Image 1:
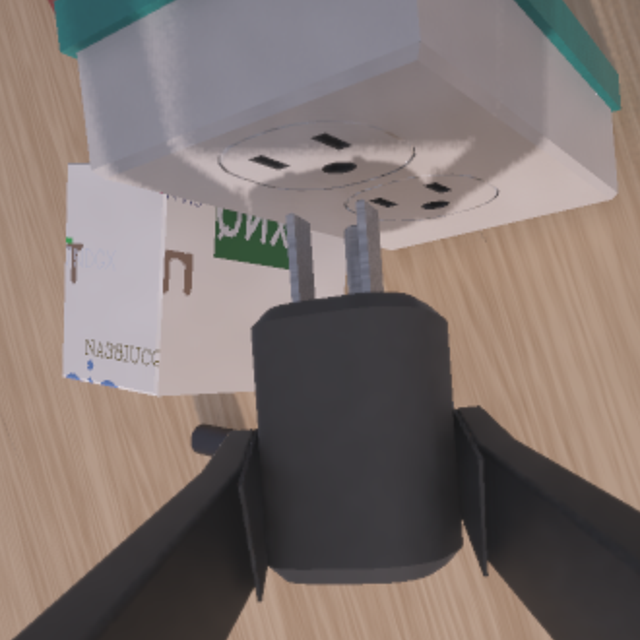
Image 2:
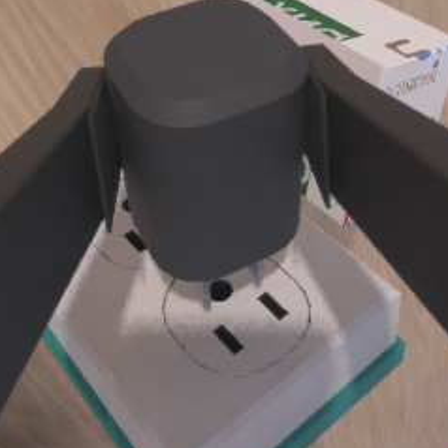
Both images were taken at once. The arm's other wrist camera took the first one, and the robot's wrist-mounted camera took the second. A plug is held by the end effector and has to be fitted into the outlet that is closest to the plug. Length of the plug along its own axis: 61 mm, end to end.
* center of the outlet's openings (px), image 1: (319, 160)
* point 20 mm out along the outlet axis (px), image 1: (331, 280)
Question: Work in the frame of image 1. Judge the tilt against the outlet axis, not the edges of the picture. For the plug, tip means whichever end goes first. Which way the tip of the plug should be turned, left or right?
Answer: It should be turned to the left.
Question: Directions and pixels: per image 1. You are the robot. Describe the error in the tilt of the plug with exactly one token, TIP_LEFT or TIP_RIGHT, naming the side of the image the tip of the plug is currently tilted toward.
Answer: TIP_RIGHT
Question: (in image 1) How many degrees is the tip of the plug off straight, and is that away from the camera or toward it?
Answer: 3°, away from the camera
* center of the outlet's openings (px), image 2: (235, 307)
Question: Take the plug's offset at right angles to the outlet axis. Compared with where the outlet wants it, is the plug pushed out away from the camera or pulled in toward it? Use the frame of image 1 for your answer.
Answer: Pushed out
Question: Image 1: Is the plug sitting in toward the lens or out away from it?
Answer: out
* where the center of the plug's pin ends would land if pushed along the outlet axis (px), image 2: (220, 290)
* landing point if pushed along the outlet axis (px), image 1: (338, 167)
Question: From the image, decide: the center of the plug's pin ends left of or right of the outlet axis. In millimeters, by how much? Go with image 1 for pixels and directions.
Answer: right, 3.2 mm
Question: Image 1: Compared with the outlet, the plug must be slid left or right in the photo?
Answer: Left
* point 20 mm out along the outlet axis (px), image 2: (230, 248)
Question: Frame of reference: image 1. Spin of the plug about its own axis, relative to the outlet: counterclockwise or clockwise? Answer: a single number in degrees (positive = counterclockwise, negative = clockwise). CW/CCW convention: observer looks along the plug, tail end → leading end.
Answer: -12
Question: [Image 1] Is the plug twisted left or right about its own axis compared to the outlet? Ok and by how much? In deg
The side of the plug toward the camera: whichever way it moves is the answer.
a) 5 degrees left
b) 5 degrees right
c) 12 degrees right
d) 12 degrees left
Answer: c
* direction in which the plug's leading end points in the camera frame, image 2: [0.02, 0.77, 0.64]
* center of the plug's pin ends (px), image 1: (343, 219)
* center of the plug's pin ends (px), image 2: (217, 266)
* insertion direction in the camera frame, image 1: [-0.10, -0.99, -0.05]
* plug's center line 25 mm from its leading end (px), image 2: (212, 190)
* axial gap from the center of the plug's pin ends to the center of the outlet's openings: 8.8 mm
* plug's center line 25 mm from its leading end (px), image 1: (354, 362)
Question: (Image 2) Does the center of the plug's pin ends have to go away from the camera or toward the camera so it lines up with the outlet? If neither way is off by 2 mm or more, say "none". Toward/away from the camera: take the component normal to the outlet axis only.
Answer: toward
